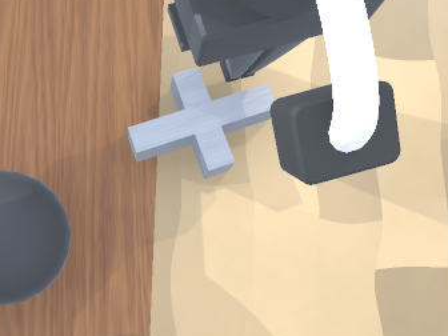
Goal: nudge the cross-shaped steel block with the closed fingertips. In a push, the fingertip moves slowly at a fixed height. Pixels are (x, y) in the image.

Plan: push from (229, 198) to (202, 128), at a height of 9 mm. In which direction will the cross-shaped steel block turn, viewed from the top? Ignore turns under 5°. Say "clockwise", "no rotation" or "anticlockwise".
no rotation
